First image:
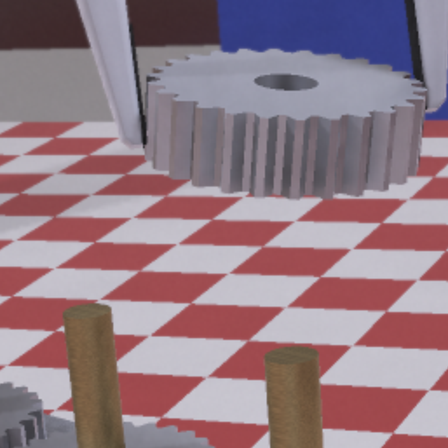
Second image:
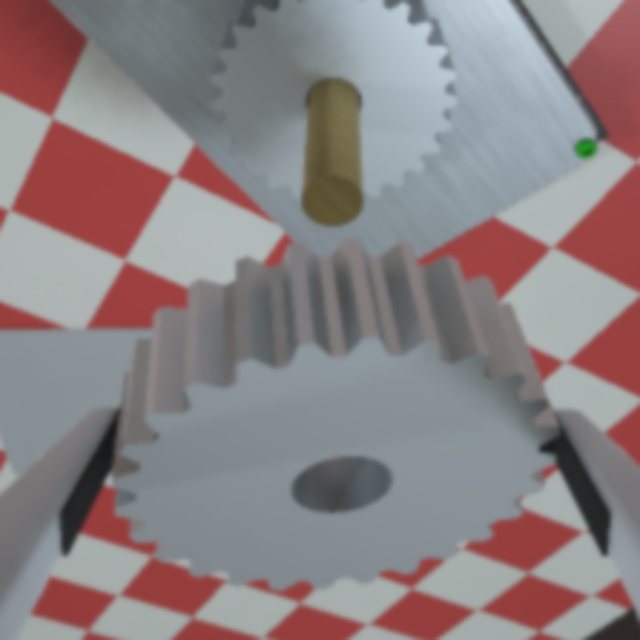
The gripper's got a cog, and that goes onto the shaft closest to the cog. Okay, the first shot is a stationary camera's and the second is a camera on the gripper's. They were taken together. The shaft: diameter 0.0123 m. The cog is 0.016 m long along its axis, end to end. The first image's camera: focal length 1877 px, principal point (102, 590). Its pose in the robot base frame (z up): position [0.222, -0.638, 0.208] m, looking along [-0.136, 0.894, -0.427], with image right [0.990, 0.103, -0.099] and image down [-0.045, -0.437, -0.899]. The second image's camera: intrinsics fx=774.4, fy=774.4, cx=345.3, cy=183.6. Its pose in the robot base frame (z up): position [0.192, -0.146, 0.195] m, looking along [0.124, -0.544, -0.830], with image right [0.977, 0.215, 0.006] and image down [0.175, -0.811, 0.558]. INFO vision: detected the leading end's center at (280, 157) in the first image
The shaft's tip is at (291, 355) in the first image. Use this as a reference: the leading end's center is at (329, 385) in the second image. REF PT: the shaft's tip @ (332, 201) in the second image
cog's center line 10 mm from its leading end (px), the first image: (284, 111)
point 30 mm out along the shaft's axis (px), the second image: (330, 307)
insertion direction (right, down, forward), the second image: [-0.01, -0.56, 0.83]
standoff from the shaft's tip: 45.0 mm
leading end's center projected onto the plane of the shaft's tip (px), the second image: (332, 208)
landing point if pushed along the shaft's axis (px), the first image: (292, 357)

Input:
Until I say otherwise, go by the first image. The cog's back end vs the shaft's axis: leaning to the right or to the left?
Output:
right

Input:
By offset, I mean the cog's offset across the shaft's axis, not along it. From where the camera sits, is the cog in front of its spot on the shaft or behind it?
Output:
in front

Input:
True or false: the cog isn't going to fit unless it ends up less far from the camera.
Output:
False

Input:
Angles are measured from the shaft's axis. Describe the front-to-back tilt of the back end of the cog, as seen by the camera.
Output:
Leaning toward the camera

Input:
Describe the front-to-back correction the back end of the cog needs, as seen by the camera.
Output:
Leaning away from the camera

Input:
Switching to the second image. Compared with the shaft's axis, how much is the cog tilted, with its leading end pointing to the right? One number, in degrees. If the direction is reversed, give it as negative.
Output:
-7

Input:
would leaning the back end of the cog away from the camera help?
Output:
no

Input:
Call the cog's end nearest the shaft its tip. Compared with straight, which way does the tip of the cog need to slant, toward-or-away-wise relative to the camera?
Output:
Away from the camera
